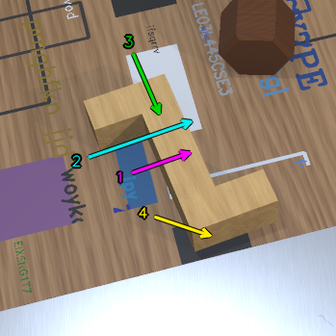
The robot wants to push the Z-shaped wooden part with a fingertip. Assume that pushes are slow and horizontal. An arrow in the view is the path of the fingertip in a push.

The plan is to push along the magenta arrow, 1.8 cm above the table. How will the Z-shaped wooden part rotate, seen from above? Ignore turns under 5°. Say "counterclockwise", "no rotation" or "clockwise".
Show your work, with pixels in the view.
The push goes from (132, 172) to (189, 152).
In the view, it goes mostly right.
The center of mass is at (179, 160).
The push's line passes through the center of mass.
Pushing right, through the center of mass, slides it with almost no turn.
Answer: no rotation
